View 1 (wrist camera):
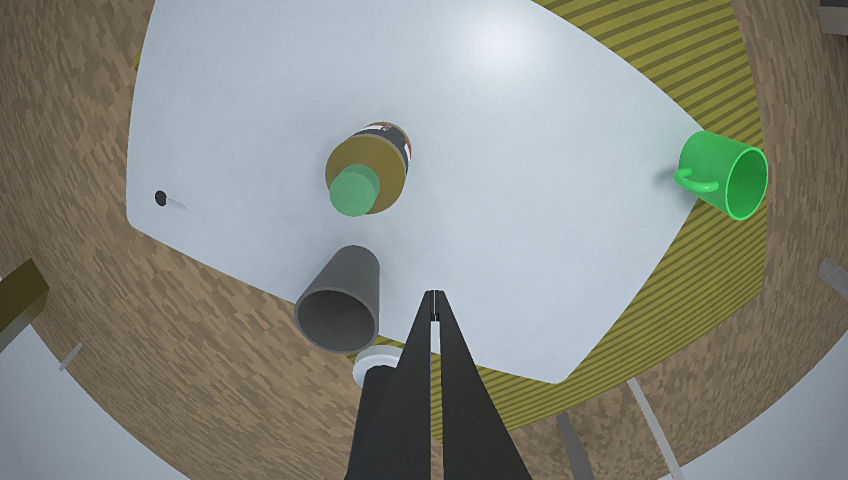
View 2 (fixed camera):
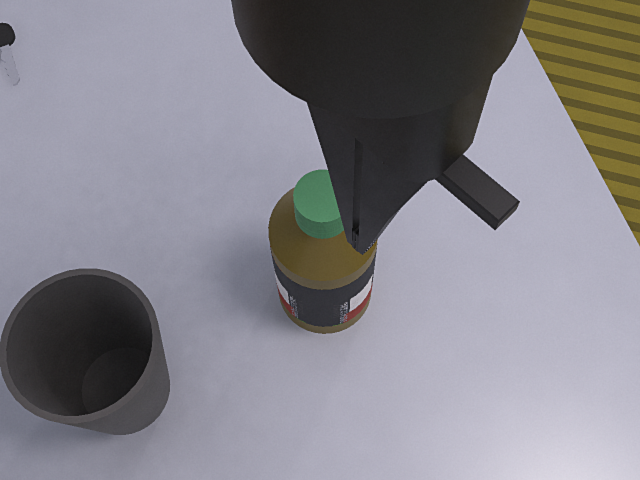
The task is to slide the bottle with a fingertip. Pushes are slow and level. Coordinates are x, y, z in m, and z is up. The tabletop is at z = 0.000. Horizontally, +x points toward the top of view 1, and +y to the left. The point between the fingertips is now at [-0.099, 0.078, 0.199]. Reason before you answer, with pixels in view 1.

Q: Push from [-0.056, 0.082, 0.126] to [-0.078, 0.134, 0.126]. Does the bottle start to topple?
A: Center of mass: [372, 164]
Path: [426, 160] to [342, 196]
The push is 0.126 m up, and the edge of the base is 0.029 m past the center of mass.
Tipping takes table friction over about 0.2, and most tables have more.
Answer: Yes.
